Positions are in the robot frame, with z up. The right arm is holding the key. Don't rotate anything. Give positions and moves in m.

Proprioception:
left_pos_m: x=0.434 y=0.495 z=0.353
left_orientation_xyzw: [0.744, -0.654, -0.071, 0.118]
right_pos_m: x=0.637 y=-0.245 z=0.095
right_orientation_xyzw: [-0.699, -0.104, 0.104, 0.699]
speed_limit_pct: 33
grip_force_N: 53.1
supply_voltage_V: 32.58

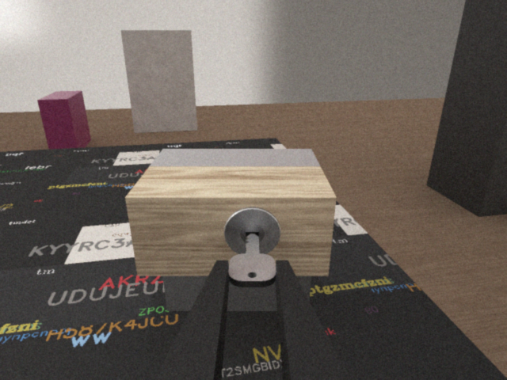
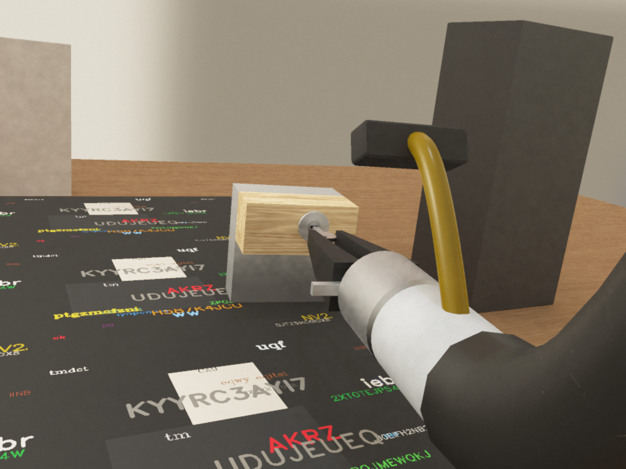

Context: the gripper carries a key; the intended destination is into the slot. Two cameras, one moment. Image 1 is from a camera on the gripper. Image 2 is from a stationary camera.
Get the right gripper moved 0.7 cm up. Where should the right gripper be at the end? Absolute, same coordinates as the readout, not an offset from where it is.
x=0.637 y=-0.245 z=0.102
